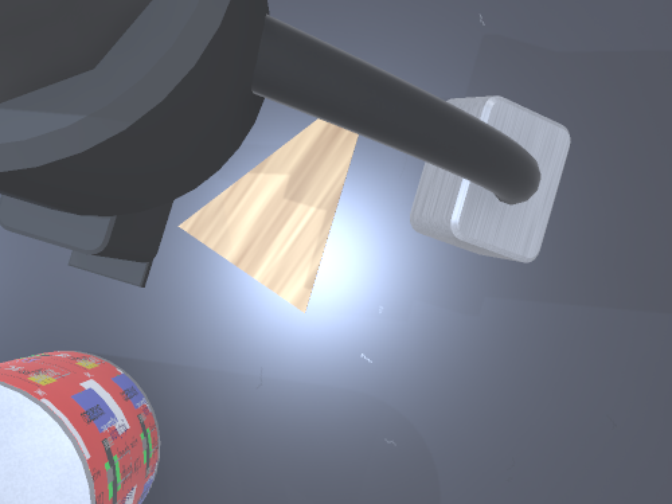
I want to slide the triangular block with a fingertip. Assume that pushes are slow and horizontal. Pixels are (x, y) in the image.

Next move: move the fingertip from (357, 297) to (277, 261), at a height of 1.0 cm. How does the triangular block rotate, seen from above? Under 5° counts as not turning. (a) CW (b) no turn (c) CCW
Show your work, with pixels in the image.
In the image, it goes mostly left.
The center of mass is at (288, 208).
The push's line passes below the center of mass.
Pushing left, below the center of mass, turns it clockwise.
Answer: a
